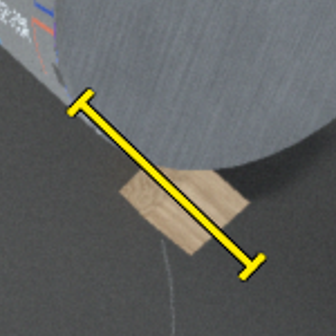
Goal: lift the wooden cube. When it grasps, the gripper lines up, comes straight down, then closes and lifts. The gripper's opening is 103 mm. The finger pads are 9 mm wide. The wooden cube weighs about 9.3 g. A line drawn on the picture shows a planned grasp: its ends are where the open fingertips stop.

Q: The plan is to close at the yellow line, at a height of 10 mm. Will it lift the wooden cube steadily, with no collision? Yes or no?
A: Yes
